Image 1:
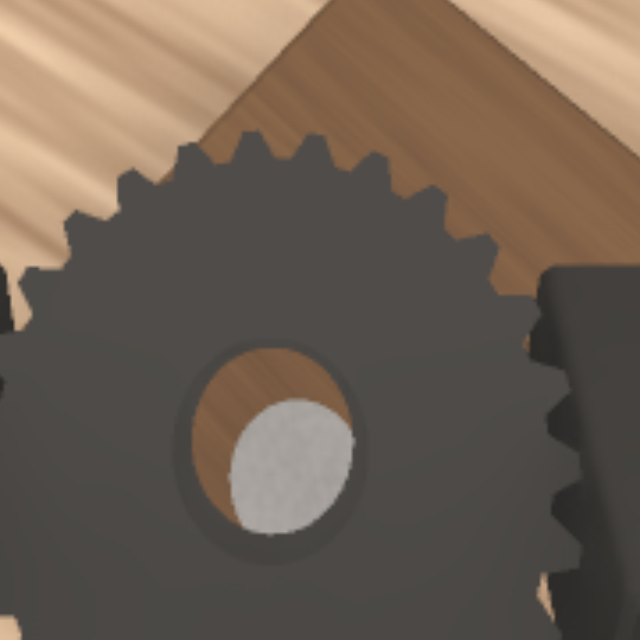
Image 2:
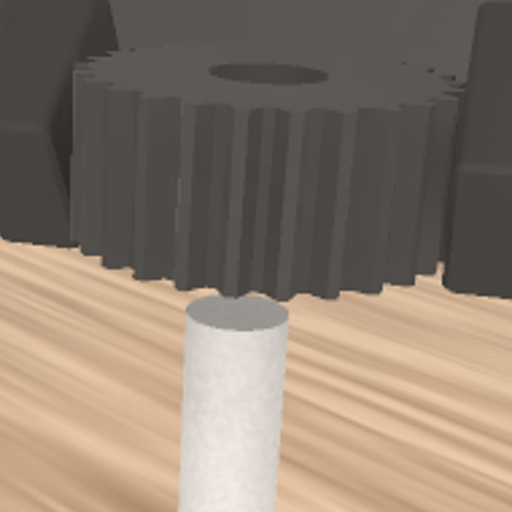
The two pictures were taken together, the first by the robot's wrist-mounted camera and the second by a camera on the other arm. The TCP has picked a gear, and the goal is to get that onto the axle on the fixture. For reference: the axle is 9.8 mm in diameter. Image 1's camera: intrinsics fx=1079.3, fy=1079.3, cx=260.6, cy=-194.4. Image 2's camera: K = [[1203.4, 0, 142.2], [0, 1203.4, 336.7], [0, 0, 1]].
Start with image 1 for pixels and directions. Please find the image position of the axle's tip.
(298, 477)

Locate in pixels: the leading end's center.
(272, 437)

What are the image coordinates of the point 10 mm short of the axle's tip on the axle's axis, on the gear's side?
(301, 486)

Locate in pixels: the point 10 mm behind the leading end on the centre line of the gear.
(271, 443)

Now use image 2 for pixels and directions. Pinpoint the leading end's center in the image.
(256, 237)

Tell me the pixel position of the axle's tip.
(237, 311)

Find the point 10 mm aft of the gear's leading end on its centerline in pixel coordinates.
(264, 127)

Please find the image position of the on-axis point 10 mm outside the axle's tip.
(243, 210)

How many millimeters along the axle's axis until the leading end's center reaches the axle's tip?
8.4 mm

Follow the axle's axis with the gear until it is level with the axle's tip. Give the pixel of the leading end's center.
(251, 323)

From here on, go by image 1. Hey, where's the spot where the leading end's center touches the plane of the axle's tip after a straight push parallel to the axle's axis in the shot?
(272, 435)

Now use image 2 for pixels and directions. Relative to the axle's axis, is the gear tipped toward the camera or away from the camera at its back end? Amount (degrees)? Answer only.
1° away

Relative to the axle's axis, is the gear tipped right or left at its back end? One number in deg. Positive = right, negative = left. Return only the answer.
1

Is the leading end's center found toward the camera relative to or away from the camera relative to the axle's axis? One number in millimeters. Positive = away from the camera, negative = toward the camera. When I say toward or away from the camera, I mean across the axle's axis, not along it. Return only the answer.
-2.9

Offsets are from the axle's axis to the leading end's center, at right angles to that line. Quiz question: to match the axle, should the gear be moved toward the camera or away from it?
Away from it

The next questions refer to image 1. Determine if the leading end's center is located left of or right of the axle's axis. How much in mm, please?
1.9 mm left

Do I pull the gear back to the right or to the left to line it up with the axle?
right
